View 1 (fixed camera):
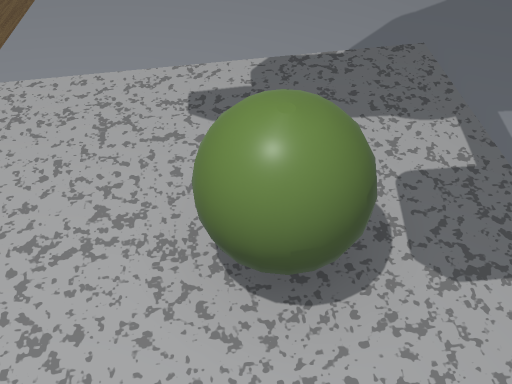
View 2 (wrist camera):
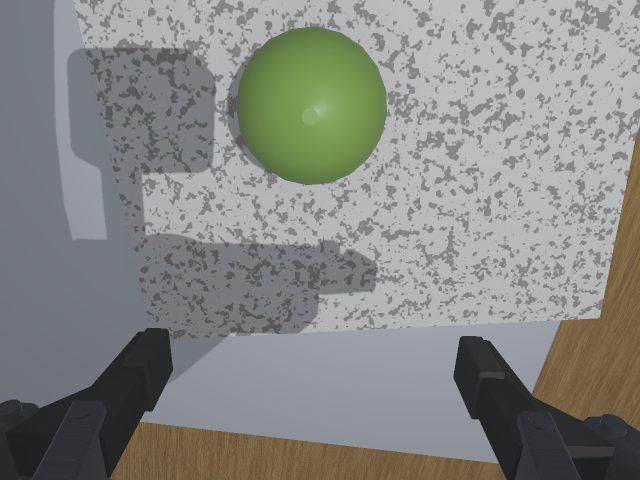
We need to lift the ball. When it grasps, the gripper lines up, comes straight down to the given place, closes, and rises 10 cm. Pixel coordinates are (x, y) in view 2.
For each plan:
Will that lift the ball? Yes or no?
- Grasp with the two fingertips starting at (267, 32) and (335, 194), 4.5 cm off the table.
Yes
